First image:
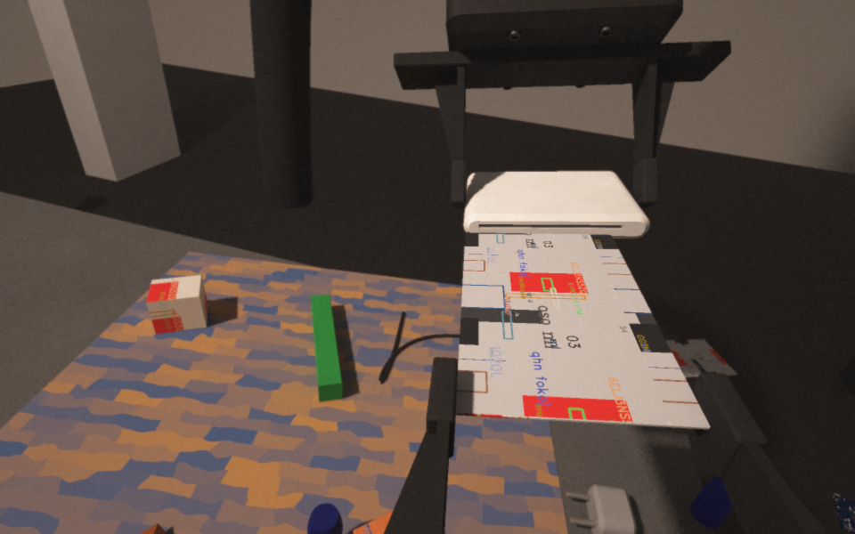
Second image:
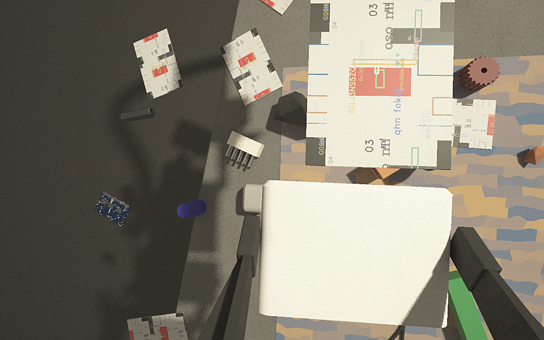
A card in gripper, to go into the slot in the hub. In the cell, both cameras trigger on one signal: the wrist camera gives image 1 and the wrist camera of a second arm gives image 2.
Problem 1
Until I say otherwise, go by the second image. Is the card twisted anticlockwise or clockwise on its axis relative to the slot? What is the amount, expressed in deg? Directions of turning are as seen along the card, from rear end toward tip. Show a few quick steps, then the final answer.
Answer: Across its tip, its midline runs from (308, 165) to (446, 170)
Matched to the slot, that would run from (308, 165) to (445, 170)
So it's rolled about 1° clockwise
So: clockwise, 1 deg
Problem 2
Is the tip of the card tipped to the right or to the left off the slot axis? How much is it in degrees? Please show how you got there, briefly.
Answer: Tip at (376, 167)
50 mm back along its center line: (380, 37)
If it were straight, that would be at (381, 36)
The difference has a component of 1.9 px to the left
At about 2.8 px/mm, that's 1.9 / 2.8 = 0.7 mm
Its rear end leans asin(0.7 / 50) = 1° that way, so its tip points to the right
So: right, 1 deg
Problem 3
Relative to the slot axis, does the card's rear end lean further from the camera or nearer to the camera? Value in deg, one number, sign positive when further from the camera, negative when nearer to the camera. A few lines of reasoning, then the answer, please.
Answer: If it were straight, the card would be seen about 91° from end-on
It's seen about 92° from end-on
Its rear end leans 92 - 91 = 1° further from the camera, so its tip points nearer to the camera
So: 1
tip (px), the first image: (536, 234)
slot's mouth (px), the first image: (549, 226)
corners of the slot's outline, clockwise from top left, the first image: (480, 224), (621, 225), (620, 229), (480, 228)
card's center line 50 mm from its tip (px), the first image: (555, 317)
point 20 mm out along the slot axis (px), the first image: (556, 251)
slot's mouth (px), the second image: (361, 184)
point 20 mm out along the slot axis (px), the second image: (363, 132)
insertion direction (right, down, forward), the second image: [-0.04, 1.00, 0.00]
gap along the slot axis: 6.6 mm
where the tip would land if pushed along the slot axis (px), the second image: (375, 185)
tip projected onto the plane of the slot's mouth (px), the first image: (535, 226)
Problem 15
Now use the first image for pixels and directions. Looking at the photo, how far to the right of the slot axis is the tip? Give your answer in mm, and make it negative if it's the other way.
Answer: -5.2
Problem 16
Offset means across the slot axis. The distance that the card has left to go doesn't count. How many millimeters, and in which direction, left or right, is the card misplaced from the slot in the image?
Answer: 5.2 mm, left
